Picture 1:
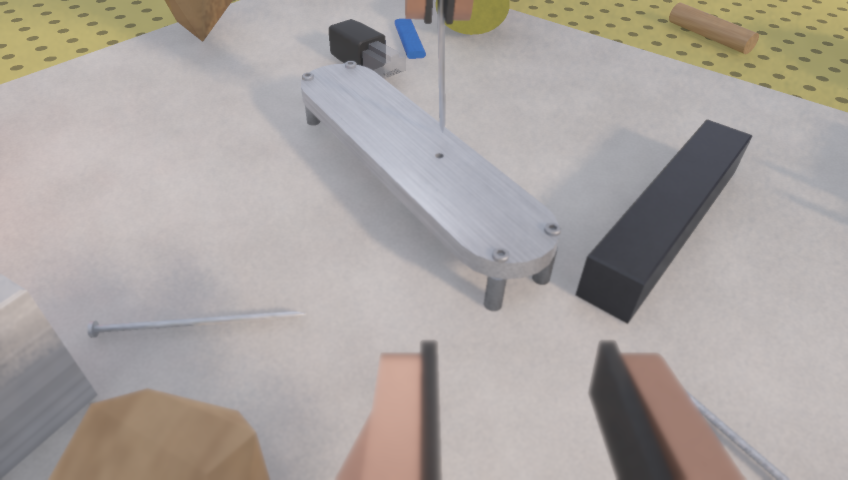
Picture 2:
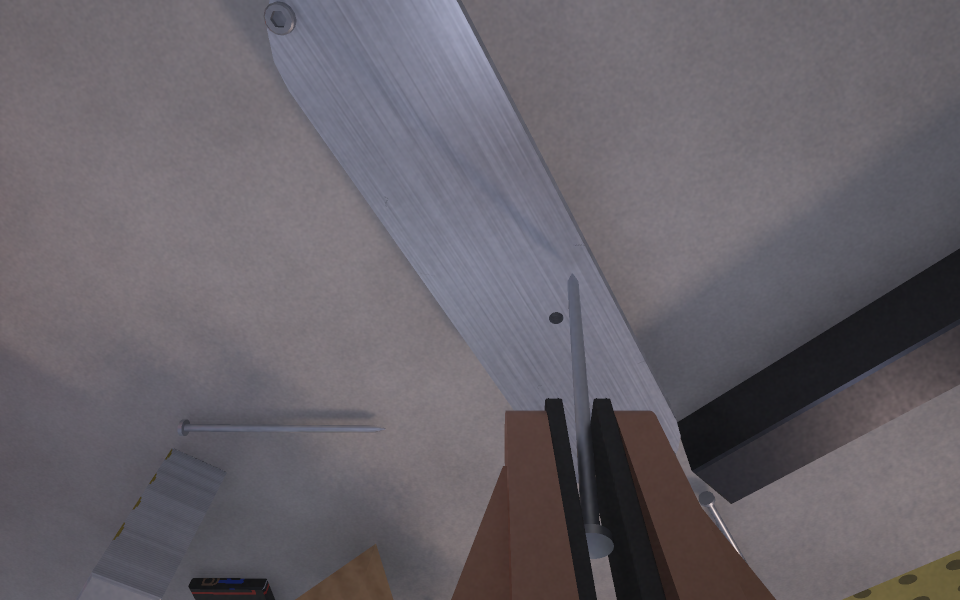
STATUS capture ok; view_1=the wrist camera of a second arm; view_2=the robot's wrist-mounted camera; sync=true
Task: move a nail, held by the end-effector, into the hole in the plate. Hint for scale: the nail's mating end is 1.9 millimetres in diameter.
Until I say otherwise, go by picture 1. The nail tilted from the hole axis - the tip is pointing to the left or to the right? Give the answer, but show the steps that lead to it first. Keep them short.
Tip at (442,132)
30 mm back along its center line: (441,40)
If it were straight, that would be at (447,39)
The difference has a component of 5.8 px to the left
At about 3.62 px/mm, that's 5.8 / 3.62 = 1.6 mm
Its back end leans asin(1.6 / 30) = 3° that way, so its tip points to the right
Answer: Right
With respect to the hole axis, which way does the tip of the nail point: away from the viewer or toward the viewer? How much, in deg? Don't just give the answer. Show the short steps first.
Tip at (442,132)
30 mm back along its center line: (441,40)
If it were straight, that would be at (447,39)
The difference has a component of 0.9 px toward the viewer
At about 1.56 px/mm, that's 0.9 / 1.56 = 0.6 mm
Its back end leans asin(0.6 / 30) = 1° that way, so its tip points away from the viewer
Answer: Away, 1°
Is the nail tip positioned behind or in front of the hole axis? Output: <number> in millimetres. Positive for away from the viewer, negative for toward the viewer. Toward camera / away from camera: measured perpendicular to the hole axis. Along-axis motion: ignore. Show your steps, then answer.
Picture 1: tip at (442,132), hole at (439,155)
Picture 2: tip at (572,274), hole at (556,318)
Let g be the gap along the axis, d the offset away from picture 1's camera, and s the offset to the right in picture 1
s ≈ 0.6 mm
In picture 1 it looks 7.2 mm out along the axis: 0.82 g + 0.57 d = 7.2
In picture 2 it looks -7.3 mm out along the axis: 0.57 g - 0.79 d + 0.25 s = -7.3
Solving: g = 1.5 mm, d = 10.5 mm
Answer: 10.5
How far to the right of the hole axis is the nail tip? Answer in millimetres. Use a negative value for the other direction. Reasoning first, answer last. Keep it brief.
Tip at (442,132), hole at (439,155)
Gap along the axis ≈ 1.5 mm
Pushed straight in, it lands at (442,136)
Its miss has a component of 2.0 px to the right
Scale that way ≈ 3.25 px/mm
Offset = 2.0 / 3.25 = 0.6 mm
Answer: 0.6
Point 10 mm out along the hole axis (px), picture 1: (440,127)
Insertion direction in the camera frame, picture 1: [-0.02, 0.73, 0.68]
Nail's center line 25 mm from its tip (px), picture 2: (579,366)
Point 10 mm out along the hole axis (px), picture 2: (560,351)
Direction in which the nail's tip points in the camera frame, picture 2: [0.09, -0.54, 0.84]
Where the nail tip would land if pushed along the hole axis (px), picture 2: (571,269)
